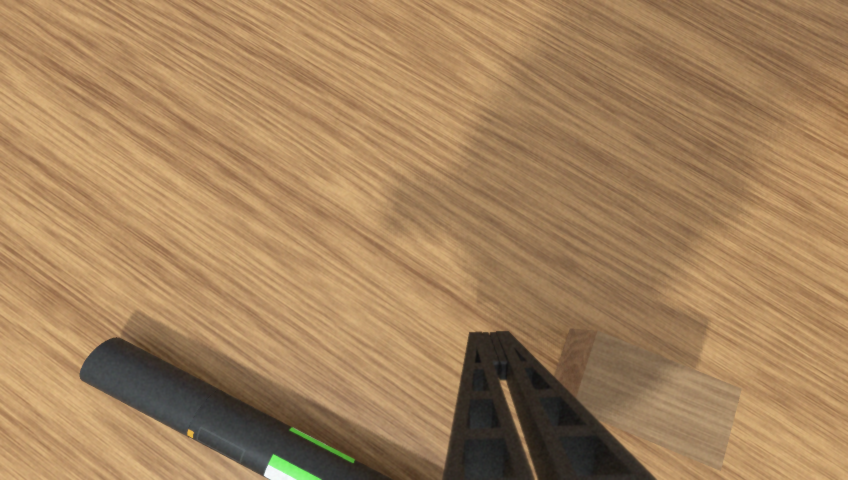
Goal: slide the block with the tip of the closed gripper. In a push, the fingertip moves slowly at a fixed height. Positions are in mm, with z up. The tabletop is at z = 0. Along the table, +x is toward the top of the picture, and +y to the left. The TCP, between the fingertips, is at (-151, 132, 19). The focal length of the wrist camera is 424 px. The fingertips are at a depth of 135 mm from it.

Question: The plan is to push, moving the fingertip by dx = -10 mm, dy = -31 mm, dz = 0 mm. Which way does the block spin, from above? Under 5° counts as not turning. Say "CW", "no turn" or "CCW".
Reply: no turn
